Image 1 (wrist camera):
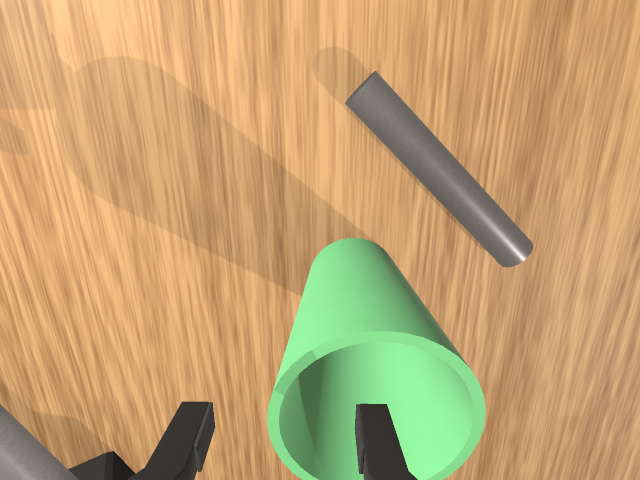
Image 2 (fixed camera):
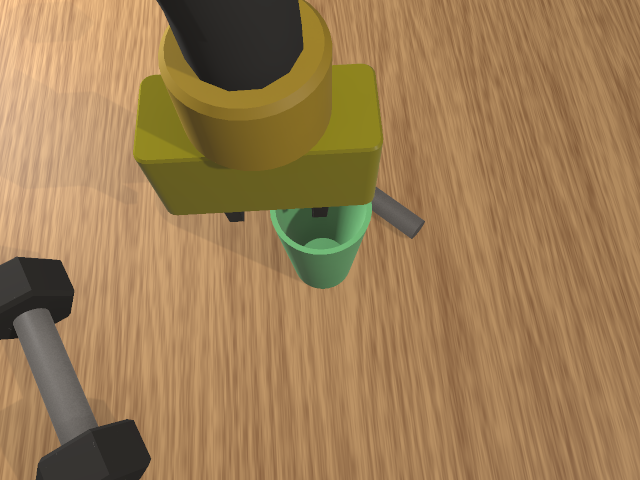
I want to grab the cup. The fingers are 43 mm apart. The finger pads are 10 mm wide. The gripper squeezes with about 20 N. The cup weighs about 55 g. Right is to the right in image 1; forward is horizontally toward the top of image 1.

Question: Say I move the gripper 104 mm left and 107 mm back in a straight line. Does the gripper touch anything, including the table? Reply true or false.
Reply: true
